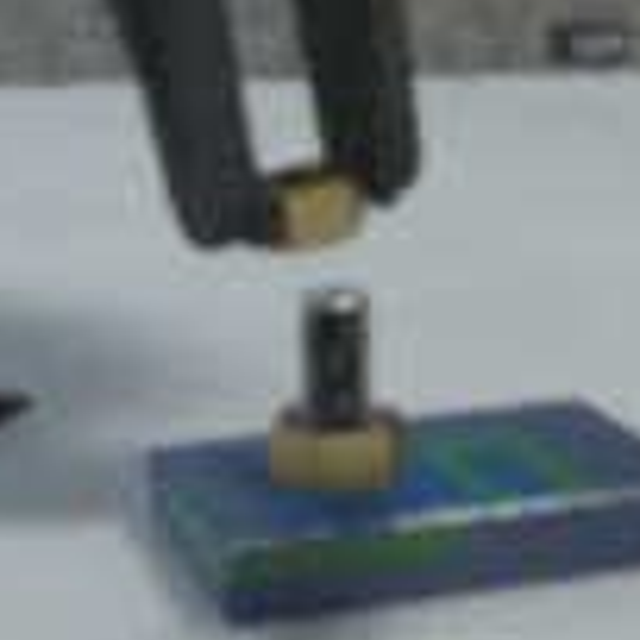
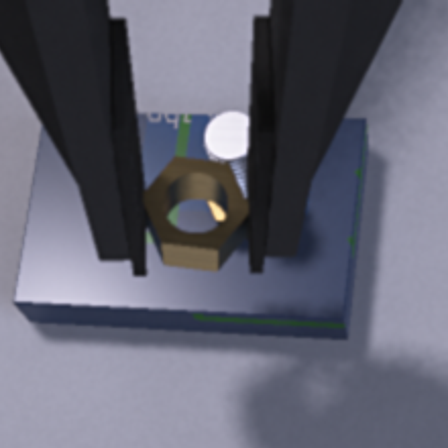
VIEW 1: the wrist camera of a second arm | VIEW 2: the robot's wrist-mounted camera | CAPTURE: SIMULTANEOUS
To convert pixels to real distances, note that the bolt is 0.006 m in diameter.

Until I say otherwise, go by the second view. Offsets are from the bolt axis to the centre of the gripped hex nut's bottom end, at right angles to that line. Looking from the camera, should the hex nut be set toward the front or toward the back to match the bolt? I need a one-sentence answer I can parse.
It should be set toward the back.
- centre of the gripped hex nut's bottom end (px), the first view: (308, 234)
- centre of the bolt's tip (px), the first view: (334, 293)
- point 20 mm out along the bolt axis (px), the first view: (328, 37)
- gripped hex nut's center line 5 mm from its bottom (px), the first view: (298, 178)
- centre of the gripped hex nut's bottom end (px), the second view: (196, 227)
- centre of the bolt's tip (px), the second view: (230, 135)
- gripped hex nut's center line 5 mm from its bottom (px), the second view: (195, 203)
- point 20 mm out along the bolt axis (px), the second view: (193, 17)
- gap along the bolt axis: 2.4 mm
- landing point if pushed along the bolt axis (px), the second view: (201, 237)
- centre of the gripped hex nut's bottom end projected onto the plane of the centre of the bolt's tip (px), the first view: (309, 262)

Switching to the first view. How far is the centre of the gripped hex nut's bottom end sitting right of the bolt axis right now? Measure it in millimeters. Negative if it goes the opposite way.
-1.9

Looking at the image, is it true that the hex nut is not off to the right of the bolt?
Yes
